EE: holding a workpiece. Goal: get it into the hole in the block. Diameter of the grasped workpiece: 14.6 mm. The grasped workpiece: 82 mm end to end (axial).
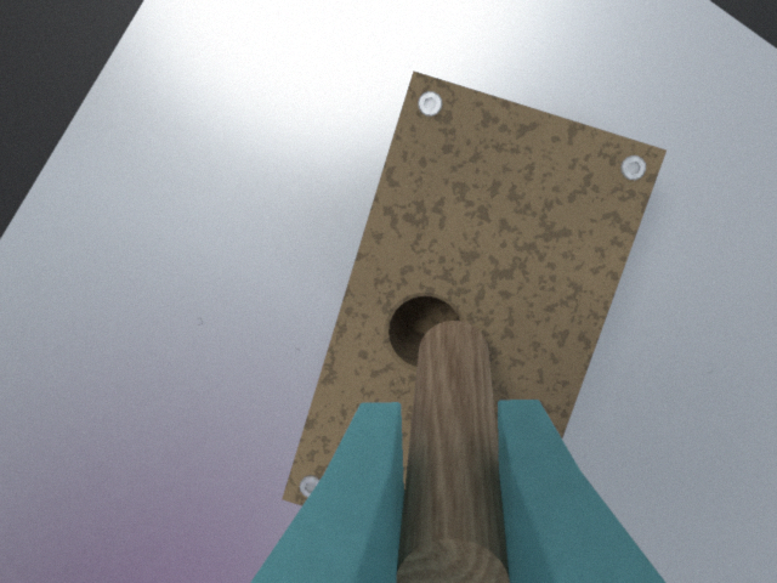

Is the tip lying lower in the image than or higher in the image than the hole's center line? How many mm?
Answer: 2 mm lower
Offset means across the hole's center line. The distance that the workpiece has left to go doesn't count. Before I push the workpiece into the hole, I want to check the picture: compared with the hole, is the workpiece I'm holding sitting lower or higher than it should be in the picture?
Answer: lower
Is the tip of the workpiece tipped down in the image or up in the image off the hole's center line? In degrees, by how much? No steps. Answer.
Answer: 8 degrees up
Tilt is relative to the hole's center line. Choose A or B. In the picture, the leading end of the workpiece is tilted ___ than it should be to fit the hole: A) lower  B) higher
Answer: B
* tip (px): [453, 353]
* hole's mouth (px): [425, 333]
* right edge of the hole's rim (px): [462, 333]
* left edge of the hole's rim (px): [388, 332]
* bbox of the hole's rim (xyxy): [388, 296, 462, 368]
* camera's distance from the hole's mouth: 20.7 cm
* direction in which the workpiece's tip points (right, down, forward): [0.07, -0.30, 0.95]
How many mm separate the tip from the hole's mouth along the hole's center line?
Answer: Hard to tell from nearly end-on: probably 0 to 19 mm. A look from the side would help.
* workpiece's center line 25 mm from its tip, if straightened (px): [453, 385]
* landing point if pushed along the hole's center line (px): [453, 344]
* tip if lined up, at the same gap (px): [424, 341]
